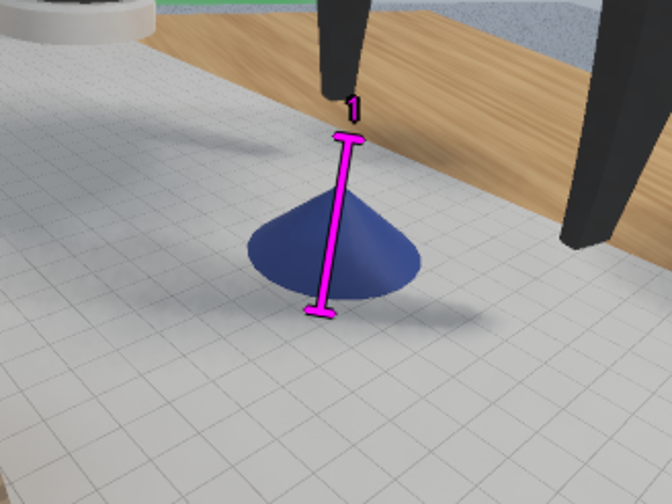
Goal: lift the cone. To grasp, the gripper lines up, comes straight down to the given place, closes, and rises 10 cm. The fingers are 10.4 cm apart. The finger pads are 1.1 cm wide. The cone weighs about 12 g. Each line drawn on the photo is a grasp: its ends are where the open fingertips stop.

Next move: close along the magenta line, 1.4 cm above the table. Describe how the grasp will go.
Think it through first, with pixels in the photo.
Open fingertips: [320, 311] and [348, 138]
Way in: clear.
The fingers overlap it by 0.6 cm from their tips.
They meet a corner or a slope.
That's too steep for friction to hold.
Answer: It slips out of the fingers as they lift.
